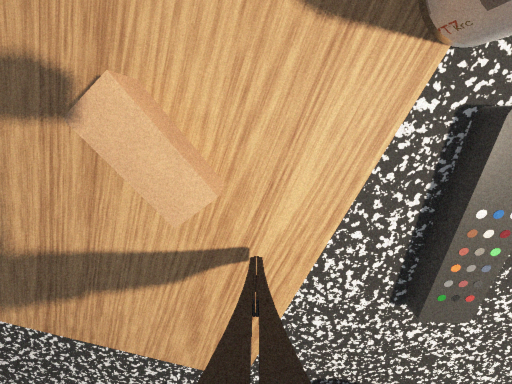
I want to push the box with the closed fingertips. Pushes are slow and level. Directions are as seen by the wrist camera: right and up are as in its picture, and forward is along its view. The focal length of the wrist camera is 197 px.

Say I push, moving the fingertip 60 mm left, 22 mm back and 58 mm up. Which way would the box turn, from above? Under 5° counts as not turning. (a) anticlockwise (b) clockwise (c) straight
b

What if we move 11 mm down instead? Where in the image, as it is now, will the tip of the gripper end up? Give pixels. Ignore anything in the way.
(256, 277)
